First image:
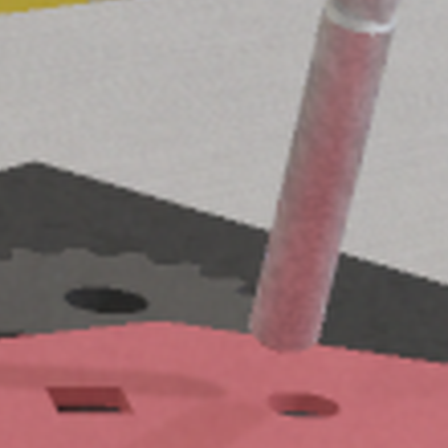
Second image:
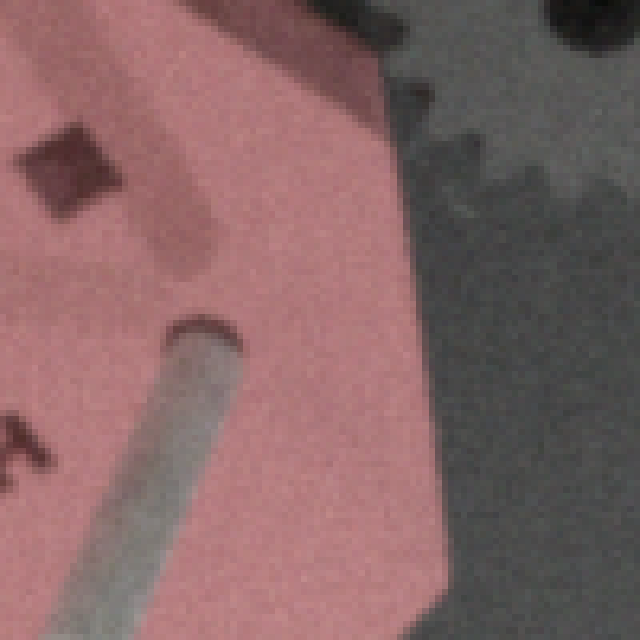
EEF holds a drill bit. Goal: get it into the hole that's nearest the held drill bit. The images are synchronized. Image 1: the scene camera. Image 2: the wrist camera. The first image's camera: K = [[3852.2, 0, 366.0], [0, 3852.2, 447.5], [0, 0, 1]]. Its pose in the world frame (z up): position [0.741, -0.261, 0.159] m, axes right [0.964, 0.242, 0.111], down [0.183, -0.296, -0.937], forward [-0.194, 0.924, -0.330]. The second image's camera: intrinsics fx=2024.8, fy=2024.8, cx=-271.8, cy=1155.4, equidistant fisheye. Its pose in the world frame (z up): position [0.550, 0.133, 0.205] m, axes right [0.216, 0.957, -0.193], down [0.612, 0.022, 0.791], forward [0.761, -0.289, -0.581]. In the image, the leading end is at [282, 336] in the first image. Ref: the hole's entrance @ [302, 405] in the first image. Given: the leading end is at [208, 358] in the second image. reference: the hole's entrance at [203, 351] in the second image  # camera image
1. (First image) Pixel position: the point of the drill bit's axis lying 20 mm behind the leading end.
[319, 184]

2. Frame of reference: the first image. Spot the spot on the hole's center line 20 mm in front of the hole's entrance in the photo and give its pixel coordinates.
[322, 228]

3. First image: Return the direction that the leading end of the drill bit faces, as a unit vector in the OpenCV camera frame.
[-0.20, 0.78, 0.60]

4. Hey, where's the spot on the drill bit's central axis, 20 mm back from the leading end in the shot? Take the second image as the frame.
[148, 496]

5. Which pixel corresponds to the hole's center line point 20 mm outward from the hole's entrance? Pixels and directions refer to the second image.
[199, 457]

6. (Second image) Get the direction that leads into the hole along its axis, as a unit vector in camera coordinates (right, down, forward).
[0.19, -0.79, 0.58]

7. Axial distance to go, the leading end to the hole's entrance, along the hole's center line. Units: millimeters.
7.0 mm

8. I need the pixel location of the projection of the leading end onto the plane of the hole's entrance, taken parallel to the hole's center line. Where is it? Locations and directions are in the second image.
[208, 323]

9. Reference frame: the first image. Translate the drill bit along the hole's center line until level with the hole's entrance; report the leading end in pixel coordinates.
[275, 397]

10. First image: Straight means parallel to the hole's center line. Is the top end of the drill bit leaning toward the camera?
Yes

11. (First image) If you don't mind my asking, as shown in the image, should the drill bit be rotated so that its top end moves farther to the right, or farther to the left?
Its top end should move 6° farther to the left.

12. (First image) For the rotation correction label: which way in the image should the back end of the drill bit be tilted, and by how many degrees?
Left, 6°

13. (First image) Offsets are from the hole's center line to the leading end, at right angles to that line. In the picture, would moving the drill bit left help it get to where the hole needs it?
No

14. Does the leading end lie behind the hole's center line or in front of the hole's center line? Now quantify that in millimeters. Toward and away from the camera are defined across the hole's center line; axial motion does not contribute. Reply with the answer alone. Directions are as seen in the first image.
1.6 mm behind

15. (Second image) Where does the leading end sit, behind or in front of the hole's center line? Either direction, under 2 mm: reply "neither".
In front

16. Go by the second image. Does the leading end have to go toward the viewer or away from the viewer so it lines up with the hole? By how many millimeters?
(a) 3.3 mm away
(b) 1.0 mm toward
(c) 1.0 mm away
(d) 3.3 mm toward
a
